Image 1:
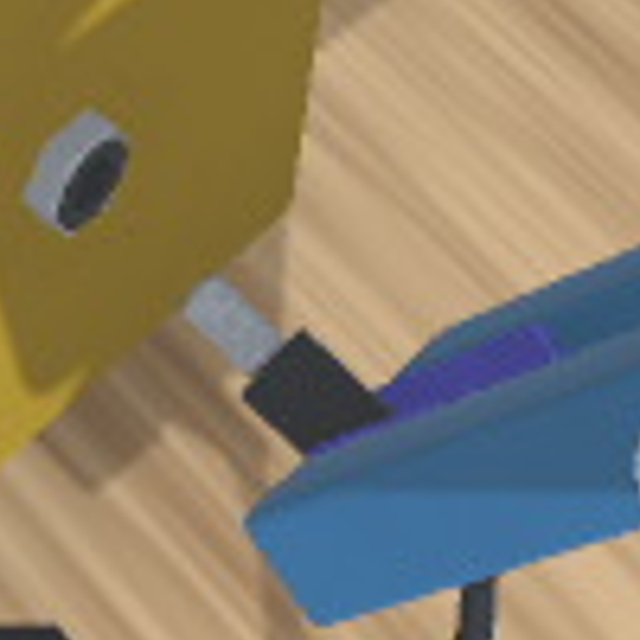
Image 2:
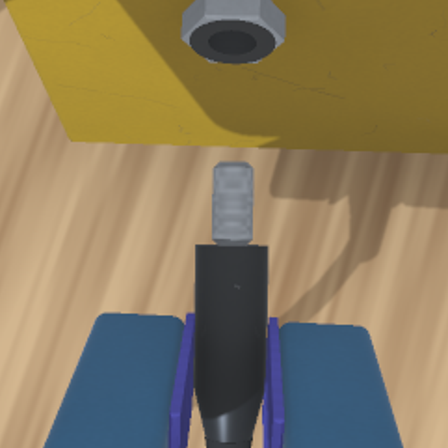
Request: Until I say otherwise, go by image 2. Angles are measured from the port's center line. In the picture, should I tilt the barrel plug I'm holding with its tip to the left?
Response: No
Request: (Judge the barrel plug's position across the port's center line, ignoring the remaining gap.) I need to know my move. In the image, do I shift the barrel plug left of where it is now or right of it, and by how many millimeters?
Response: Left of it, 1 mm
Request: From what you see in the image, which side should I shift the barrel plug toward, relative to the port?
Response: The left
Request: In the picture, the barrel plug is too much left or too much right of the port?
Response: Too much right
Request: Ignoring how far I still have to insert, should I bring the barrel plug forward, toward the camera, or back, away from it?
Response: I should bring it forward.
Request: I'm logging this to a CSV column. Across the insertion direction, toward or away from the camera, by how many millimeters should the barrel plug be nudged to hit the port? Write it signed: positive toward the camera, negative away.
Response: 7
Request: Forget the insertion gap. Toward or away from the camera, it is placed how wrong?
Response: Too far away from the camera
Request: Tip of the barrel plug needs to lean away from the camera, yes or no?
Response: Yes
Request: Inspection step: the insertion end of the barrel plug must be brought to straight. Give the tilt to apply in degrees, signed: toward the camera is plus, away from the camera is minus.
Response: -18°
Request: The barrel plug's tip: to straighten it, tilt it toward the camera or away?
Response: Away, by 18°.
